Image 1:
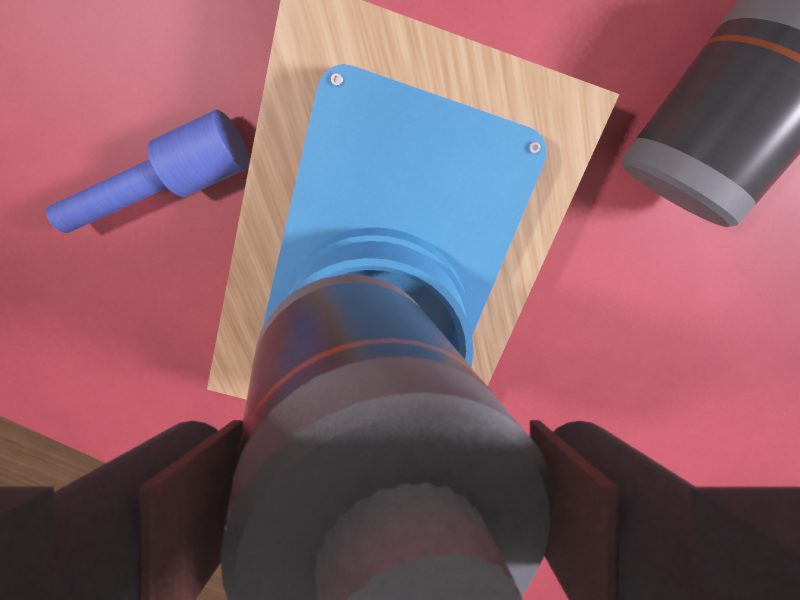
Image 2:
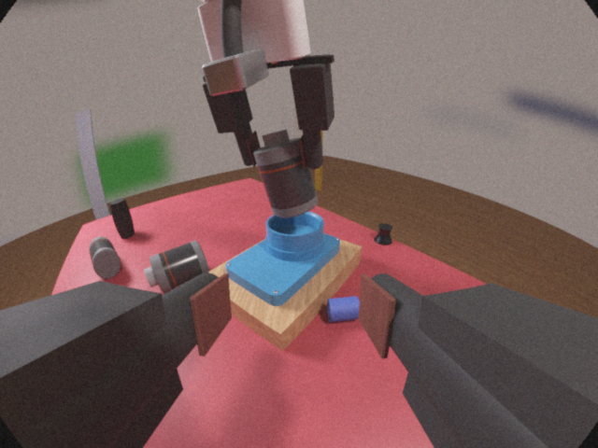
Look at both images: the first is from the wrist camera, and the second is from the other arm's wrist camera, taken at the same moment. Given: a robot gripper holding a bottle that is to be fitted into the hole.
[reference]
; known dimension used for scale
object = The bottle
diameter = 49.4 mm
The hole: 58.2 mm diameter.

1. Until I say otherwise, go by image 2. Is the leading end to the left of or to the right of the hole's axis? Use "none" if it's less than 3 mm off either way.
none

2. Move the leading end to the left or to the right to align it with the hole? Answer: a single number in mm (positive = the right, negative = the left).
-1

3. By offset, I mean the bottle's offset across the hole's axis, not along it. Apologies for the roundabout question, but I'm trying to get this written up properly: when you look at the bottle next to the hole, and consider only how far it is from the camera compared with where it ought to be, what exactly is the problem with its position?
It's too close to the camera

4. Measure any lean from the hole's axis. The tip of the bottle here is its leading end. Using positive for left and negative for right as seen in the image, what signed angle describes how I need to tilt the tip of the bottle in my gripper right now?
14°

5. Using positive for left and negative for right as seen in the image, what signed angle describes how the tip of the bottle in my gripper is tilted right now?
-14°
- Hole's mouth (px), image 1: (372, 355)
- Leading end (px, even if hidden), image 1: (347, 359)
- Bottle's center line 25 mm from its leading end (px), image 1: (360, 403)
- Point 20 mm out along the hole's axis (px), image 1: (368, 388)
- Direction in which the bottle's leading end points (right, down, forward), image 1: [-0.22, -0.29, 0.93]
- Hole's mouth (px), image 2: (294, 221)
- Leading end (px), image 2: (295, 207)
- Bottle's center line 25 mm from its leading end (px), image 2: (289, 185)
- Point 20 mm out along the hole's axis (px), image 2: (294, 205)
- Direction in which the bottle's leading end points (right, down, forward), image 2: [0.25, 0.87, 0.43]
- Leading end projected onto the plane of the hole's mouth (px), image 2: (295, 226)
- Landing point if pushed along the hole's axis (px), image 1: (354, 323)
